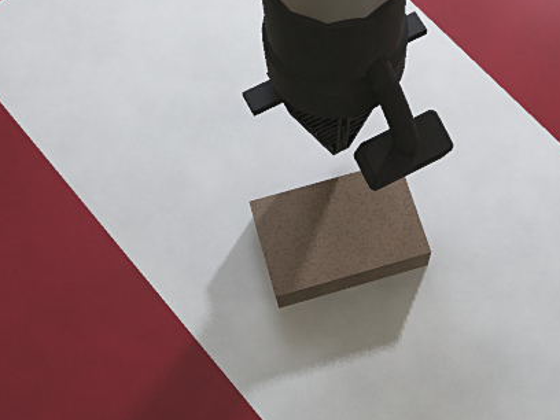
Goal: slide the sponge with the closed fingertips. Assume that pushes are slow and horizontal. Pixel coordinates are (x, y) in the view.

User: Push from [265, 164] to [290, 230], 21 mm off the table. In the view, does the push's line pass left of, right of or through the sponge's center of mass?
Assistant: Left of it

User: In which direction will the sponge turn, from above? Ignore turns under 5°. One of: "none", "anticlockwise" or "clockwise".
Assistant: anticlockwise
